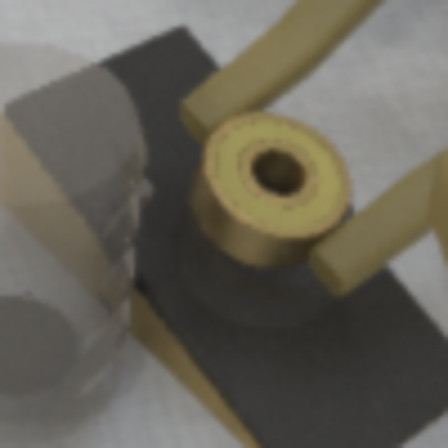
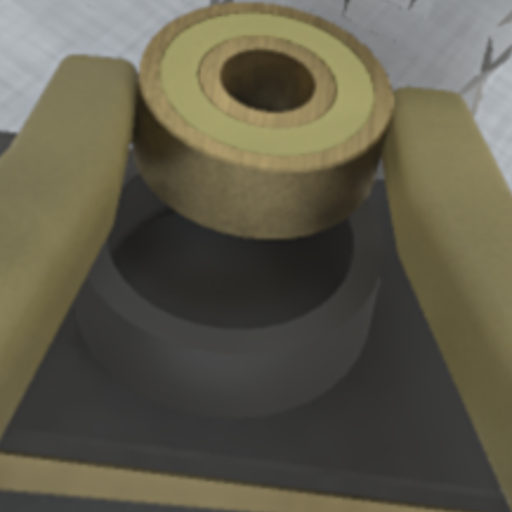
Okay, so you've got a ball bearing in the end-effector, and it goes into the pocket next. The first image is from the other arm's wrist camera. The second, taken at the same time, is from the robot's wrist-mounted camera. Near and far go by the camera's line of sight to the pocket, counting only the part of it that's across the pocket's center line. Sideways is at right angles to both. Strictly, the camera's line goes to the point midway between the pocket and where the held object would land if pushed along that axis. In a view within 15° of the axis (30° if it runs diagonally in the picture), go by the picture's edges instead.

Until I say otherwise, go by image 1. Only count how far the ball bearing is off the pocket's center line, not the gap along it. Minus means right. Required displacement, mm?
-4.0 mm
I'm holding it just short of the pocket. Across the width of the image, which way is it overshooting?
To the left.
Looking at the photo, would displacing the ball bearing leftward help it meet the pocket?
No
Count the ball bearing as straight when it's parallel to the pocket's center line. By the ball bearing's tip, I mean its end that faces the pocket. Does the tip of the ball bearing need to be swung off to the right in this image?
No.
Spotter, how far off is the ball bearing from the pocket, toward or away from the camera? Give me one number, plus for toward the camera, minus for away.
+4.7 mm
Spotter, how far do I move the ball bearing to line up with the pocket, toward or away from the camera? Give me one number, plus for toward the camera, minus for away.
-4.7 mm
